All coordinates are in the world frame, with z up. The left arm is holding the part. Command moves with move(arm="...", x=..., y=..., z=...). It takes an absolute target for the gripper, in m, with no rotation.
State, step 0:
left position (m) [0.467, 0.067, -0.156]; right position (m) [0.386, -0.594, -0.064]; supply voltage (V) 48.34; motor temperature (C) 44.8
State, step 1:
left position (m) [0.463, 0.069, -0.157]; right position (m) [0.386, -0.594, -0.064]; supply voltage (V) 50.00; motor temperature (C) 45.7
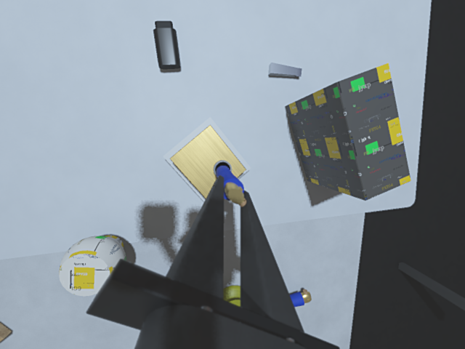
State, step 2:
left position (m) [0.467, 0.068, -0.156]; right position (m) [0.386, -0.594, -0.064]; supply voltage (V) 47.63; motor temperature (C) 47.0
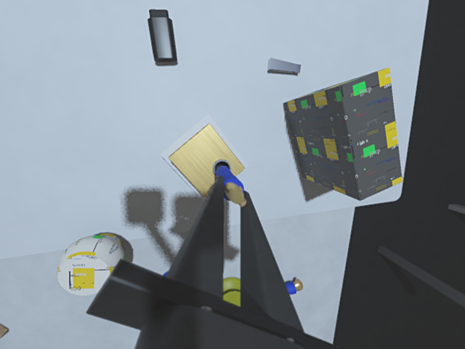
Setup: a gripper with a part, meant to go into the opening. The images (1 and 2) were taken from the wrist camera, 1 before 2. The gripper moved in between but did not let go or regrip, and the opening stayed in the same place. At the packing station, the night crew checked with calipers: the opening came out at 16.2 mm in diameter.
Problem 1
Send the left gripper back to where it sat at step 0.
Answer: move(arm="left", x=0.467, y=0.067, z=-0.156)
